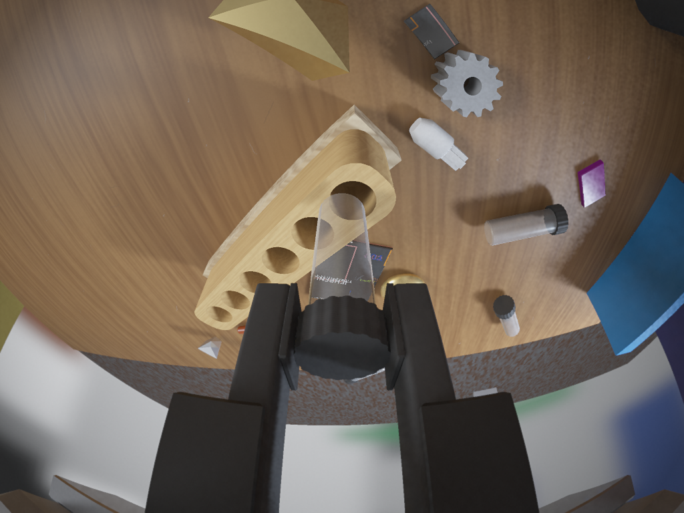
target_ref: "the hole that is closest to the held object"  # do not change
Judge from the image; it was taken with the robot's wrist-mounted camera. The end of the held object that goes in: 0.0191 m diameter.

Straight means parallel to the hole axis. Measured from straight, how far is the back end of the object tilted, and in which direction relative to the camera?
5°, toward the camera
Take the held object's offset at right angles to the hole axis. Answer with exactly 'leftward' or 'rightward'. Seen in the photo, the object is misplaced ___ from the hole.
leftward
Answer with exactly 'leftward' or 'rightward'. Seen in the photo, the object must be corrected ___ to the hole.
rightward
